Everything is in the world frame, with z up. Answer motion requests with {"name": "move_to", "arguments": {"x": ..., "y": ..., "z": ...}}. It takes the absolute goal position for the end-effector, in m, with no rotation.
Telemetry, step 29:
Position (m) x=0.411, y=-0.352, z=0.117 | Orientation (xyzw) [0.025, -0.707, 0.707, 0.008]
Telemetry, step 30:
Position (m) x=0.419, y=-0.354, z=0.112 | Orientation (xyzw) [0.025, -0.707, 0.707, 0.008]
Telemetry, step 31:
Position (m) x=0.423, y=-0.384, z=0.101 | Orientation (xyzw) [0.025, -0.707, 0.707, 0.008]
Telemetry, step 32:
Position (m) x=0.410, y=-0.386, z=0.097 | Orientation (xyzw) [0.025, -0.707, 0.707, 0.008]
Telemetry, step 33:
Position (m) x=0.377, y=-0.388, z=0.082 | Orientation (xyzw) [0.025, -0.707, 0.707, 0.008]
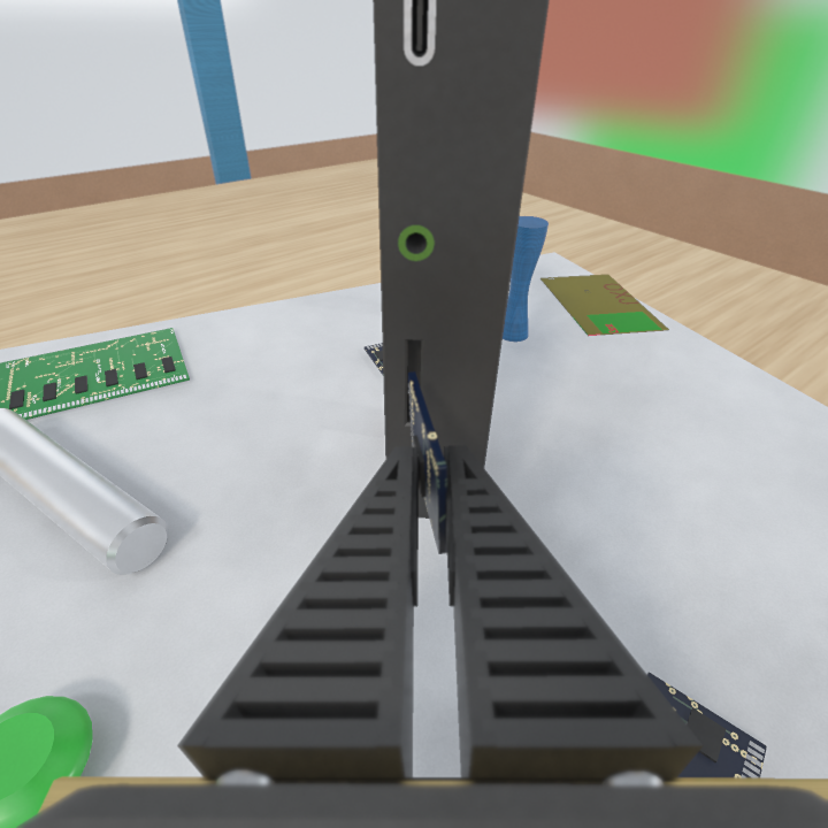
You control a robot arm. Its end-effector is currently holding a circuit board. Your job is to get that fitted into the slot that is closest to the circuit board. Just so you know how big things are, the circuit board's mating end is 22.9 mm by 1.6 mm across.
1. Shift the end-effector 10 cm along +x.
{"name": "move_to", "arguments": {"x": 0.477, "y": -0.388, "z": 0.082}}
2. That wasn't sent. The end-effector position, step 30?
x=0.419, y=-0.354, z=0.112
